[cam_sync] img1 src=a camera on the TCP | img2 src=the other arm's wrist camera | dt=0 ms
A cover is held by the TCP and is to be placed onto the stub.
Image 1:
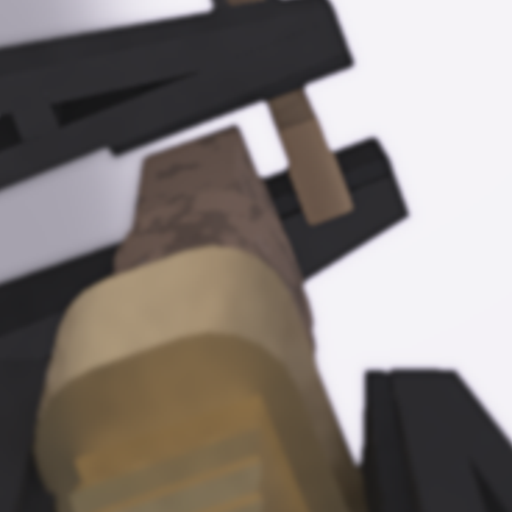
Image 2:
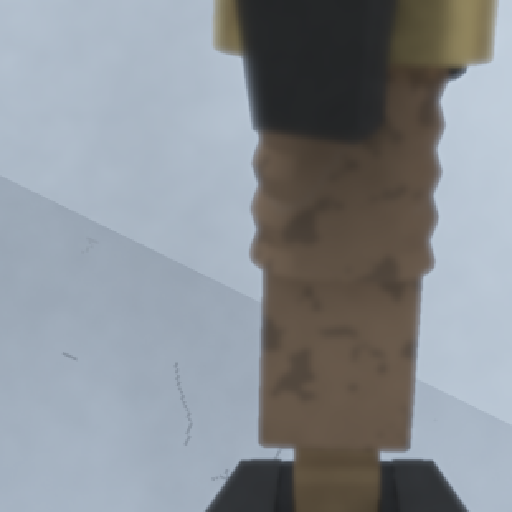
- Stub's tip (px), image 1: (314, 171)
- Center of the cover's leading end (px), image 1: (218, 209)
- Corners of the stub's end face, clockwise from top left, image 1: (275, 133), (319, 116), (353, 209), (309, 226)
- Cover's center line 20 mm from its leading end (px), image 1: (214, 342)
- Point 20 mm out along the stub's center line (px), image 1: (354, 271)
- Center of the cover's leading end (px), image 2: (333, 425)
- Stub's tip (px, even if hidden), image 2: (336, 398)
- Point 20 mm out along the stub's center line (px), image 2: (336, 161)
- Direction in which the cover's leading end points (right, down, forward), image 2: [-0.04, 0.96, 0.26]
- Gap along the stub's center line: 1.0 mm
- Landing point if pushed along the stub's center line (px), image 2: (333, 437)
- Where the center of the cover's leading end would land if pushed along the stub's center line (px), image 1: (217, 204)
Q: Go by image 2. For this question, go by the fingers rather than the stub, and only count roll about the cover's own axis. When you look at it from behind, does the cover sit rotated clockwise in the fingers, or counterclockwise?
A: counterclockwise
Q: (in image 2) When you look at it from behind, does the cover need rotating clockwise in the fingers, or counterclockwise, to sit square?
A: clockwise
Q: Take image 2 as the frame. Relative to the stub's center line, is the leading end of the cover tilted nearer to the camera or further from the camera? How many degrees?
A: Further, 5 degrees
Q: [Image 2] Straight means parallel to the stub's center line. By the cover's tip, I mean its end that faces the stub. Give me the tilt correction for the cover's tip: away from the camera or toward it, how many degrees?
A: Toward the camera, 5°
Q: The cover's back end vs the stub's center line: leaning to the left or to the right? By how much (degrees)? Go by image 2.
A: Right, 3 degrees
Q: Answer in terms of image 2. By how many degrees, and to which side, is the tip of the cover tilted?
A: 3° to the left
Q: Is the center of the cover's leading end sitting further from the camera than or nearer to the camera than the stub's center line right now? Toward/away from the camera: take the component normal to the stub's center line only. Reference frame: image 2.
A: Nearer
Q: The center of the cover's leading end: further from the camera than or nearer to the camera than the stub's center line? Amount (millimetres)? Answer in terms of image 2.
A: Nearer, 7.1 mm
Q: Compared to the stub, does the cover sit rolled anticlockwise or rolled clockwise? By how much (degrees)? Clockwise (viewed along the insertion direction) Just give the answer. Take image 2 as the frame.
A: Anticlockwise, 1 degree
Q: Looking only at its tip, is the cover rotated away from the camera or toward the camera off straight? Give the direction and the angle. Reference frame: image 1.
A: Toward the camera, 3°
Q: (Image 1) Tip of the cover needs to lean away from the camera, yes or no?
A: Yes
